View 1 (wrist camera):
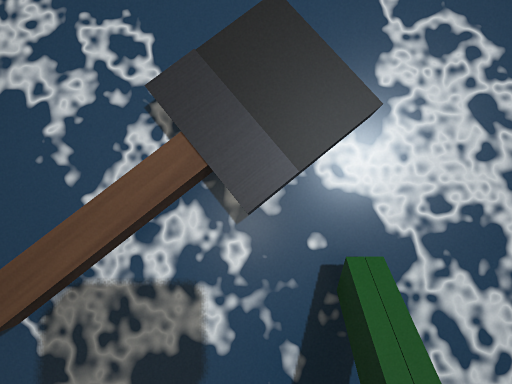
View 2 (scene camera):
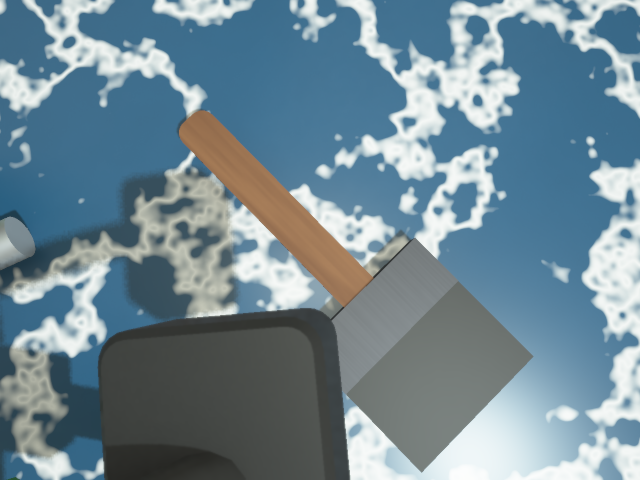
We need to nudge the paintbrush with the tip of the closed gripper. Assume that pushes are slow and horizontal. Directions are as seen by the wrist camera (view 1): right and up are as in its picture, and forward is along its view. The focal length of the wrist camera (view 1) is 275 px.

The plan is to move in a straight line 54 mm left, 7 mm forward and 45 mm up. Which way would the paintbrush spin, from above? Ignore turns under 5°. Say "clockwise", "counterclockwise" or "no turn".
no turn

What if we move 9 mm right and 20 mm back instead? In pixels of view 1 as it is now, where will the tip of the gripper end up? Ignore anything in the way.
(411, 292)

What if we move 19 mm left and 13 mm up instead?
(310, 240)
